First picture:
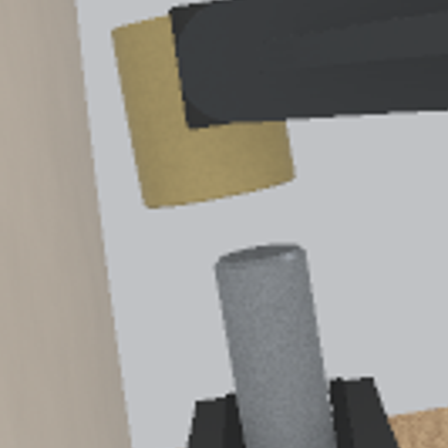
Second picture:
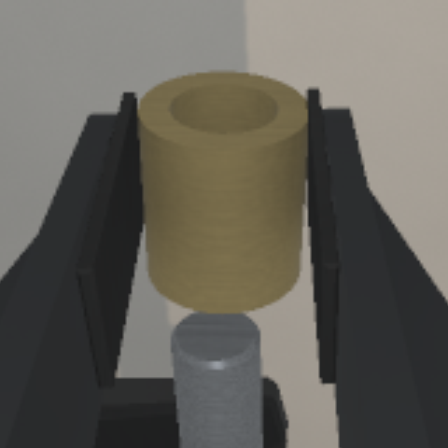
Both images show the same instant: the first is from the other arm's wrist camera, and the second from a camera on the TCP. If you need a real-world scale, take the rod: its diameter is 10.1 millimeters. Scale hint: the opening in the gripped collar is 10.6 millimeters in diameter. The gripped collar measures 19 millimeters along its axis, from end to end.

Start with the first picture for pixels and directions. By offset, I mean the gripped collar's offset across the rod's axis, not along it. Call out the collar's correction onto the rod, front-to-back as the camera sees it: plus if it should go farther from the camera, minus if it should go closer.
-1 mm
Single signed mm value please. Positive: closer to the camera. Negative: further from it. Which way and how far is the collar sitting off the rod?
-1
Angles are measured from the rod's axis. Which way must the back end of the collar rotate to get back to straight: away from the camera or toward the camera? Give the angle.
Toward the camera, 2°
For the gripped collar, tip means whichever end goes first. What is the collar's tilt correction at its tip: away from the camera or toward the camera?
The tip needs 2° away from the camera.
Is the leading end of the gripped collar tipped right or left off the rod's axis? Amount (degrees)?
Right, 1 degree
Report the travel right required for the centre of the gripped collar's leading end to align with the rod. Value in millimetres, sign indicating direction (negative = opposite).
+3
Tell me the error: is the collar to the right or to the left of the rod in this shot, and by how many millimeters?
To the left, 3 millimeters
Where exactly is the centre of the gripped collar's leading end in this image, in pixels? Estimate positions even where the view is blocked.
x=220, y=192
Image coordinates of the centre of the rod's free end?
x=259, y=252
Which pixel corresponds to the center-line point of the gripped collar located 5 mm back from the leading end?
x=211, y=147
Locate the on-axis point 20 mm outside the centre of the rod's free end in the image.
x=230, y=69
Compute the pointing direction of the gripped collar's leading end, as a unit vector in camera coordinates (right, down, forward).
[0.17, 0.95, 0.26]
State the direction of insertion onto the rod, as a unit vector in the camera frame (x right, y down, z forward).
[0.14, 0.95, 0.29]
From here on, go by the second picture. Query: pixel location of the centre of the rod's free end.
x=215, y=333
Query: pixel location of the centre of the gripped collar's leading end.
x=224, y=266
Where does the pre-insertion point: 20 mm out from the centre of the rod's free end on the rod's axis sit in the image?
x=206, y=182
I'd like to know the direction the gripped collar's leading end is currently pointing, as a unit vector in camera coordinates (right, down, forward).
[-0.03, 0.83, 0.56]
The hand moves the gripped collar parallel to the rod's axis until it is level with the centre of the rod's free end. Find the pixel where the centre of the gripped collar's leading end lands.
x=226, y=314
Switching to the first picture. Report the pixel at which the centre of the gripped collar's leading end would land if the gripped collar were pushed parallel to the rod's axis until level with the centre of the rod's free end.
x=230, y=255
